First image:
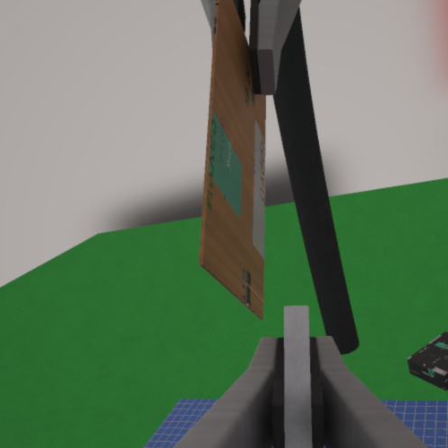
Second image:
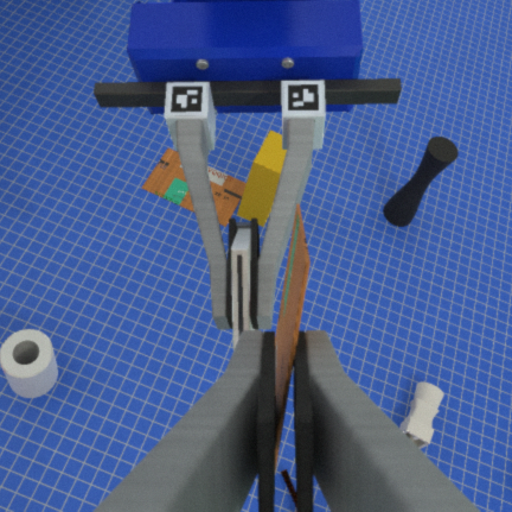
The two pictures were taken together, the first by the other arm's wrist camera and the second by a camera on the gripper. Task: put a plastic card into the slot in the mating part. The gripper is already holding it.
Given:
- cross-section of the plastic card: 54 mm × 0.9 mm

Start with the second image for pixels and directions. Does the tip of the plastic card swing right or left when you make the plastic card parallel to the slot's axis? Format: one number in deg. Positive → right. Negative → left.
-0.3
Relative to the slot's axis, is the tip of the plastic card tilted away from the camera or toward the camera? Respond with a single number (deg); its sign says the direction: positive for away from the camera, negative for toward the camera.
+1.4
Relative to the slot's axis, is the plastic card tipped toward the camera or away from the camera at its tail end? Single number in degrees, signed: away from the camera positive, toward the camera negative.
-1.4
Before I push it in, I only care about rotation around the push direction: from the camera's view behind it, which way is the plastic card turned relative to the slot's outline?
Clockwise
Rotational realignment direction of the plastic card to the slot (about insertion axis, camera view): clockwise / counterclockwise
counterclockwise
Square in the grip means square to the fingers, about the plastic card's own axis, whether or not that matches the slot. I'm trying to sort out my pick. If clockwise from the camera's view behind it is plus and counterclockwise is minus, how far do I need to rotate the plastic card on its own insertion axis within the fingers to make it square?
-9.4°
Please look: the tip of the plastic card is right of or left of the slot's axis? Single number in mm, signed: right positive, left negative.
+12.9
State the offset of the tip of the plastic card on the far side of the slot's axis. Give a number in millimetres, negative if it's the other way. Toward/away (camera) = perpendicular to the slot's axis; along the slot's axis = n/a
-20.1
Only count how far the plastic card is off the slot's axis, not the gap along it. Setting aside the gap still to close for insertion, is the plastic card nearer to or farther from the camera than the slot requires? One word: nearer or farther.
nearer
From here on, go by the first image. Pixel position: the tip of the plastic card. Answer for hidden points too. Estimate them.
[237, 298]
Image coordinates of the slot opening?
[296, 332]
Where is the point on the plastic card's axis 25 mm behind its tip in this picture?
[240, 210]
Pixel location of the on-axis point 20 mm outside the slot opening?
[295, 267]
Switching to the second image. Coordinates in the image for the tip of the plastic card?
[285, 284]
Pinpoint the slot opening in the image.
[241, 333]
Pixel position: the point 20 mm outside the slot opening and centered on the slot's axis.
[236, 356]
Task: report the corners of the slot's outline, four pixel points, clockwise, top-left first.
[236, 256], [242, 256], [245, 407], [240, 407]
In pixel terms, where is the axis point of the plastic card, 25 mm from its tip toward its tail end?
[285, 306]
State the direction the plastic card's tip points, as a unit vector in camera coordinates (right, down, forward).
[0.03, -0.13, 0.99]
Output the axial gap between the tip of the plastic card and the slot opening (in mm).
5.1 mm
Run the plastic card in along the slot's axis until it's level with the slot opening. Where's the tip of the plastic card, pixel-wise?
[284, 280]
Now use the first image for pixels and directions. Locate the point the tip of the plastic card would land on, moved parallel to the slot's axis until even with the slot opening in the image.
[236, 317]
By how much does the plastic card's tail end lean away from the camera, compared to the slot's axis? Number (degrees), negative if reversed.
-1.4
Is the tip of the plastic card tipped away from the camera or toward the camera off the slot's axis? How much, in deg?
Away, 1.4°
